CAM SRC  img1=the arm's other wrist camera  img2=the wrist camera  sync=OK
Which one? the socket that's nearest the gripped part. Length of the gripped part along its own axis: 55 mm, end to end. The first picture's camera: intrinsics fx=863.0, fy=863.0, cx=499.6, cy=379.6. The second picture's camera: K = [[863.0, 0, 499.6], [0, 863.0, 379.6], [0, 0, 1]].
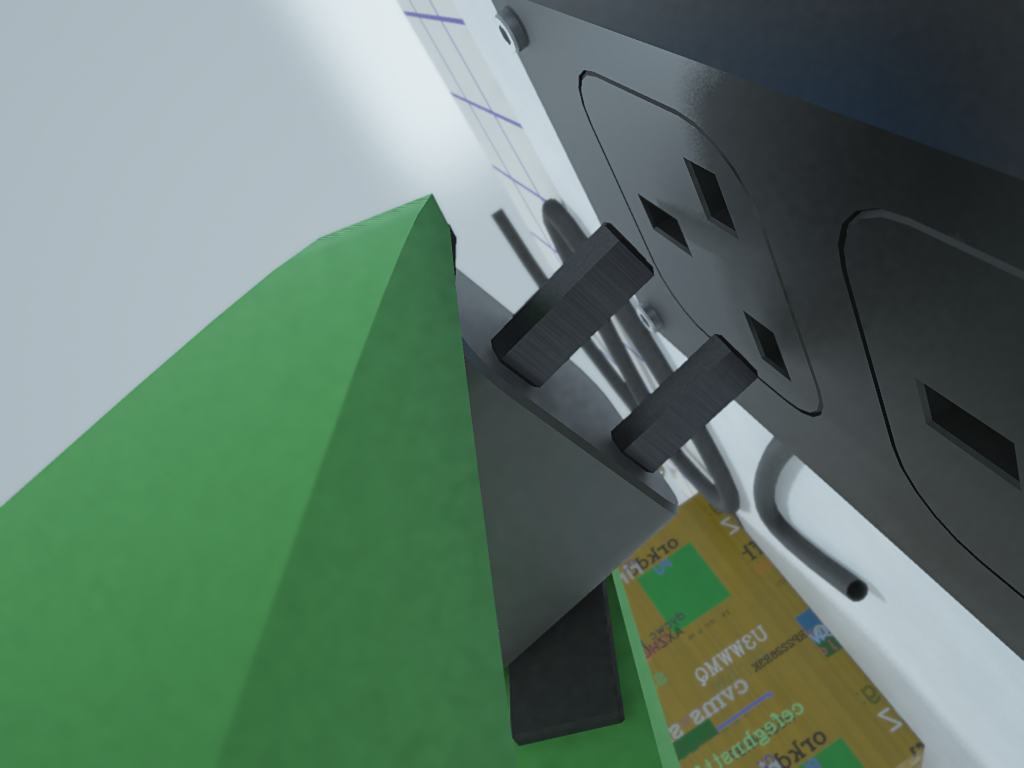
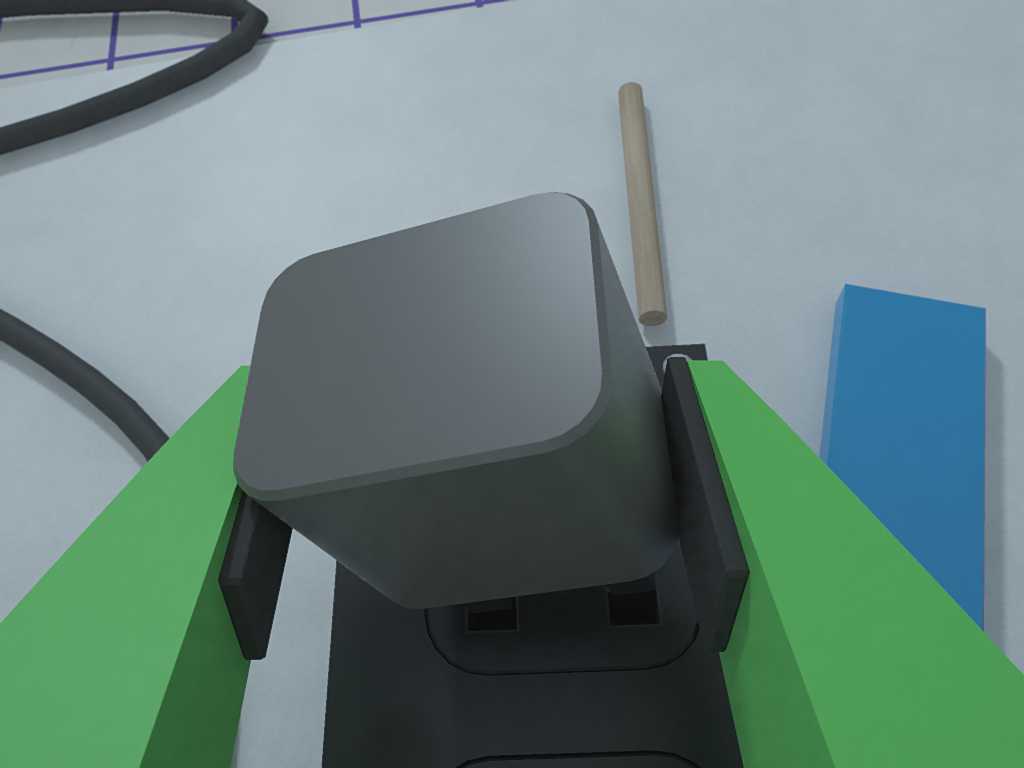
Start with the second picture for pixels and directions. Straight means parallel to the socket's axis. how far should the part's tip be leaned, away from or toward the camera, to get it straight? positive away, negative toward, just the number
+4°

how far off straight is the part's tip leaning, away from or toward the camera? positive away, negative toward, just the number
-4°

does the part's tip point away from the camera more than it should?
no

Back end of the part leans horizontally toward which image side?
Left

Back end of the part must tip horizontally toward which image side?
Right

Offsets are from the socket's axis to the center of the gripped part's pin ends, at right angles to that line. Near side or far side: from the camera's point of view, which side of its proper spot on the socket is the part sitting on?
Far side
